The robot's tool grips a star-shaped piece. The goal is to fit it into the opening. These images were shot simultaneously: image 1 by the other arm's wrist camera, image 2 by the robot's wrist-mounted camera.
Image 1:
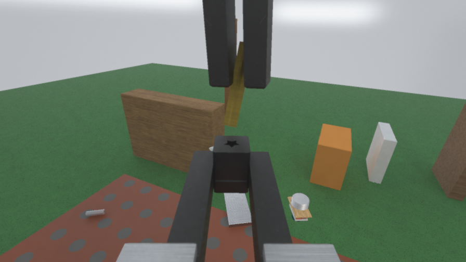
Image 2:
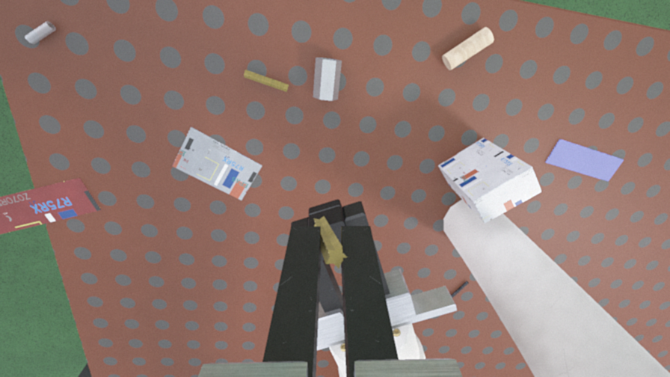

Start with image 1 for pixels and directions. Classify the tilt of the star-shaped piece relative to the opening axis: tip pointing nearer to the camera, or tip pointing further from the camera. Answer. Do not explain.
Nearer
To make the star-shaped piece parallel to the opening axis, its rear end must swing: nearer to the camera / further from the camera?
Nearer
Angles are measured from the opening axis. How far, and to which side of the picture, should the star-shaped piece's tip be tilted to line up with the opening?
11° to the right
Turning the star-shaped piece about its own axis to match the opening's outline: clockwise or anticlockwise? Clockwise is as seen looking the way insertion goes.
Anticlockwise
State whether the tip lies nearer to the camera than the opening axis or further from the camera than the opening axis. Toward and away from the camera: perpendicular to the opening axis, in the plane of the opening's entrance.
Further
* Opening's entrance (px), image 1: [231, 143]
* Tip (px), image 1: [230, 125]
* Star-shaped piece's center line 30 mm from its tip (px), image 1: [241, 71]
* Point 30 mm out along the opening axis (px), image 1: [232, 85]
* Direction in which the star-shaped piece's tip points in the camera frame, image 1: [-0.20, 0.96, 0.17]
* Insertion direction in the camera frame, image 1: [-0.03, 0.91, 0.42]
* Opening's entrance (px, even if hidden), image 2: [331, 241]
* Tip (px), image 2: [320, 224]
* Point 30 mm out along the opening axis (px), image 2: [334, 283]
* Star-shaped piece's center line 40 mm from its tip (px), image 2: [334, 252]
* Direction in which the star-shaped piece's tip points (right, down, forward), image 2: [-0.18, -0.14, 0.97]
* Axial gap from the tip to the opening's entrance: 4 mm
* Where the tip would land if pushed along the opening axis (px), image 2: [320, 219]
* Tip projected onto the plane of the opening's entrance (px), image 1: [230, 132]
